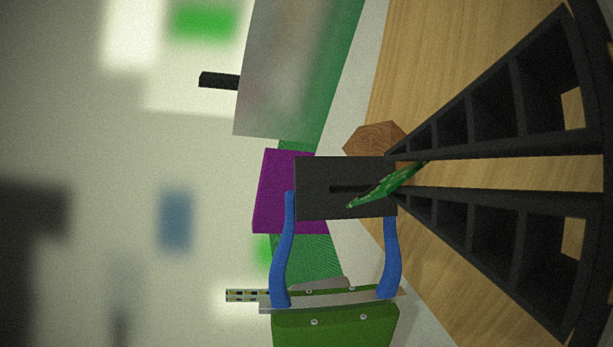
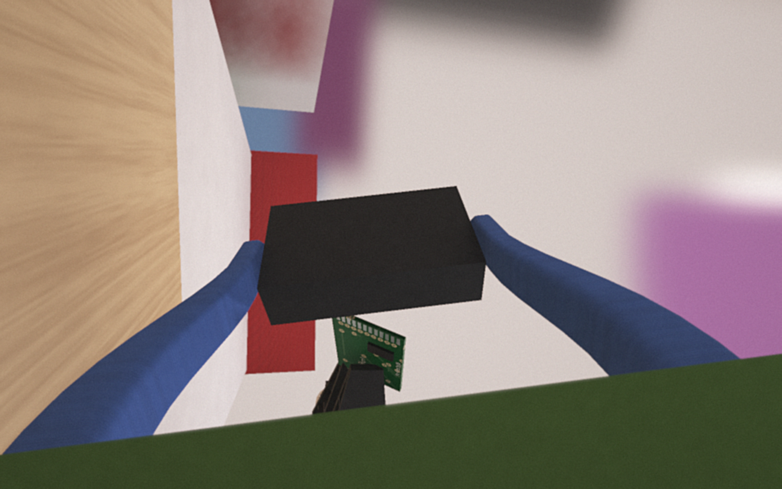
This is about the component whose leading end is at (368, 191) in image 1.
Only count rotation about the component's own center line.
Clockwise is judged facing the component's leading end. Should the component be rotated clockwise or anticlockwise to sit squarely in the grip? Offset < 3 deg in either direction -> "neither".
Anticlockwise
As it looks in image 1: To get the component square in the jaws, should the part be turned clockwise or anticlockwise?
Clockwise
